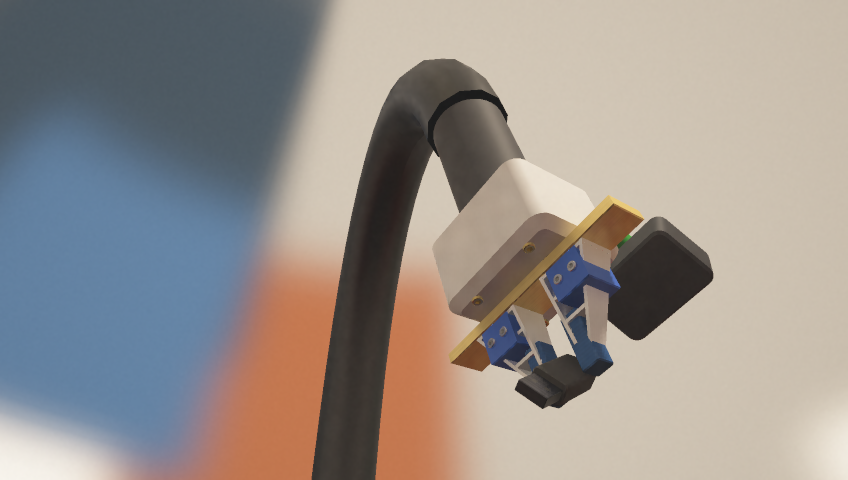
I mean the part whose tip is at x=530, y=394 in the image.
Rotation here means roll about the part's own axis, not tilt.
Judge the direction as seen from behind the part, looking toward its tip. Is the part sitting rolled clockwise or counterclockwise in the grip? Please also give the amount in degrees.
clockwise, 23°
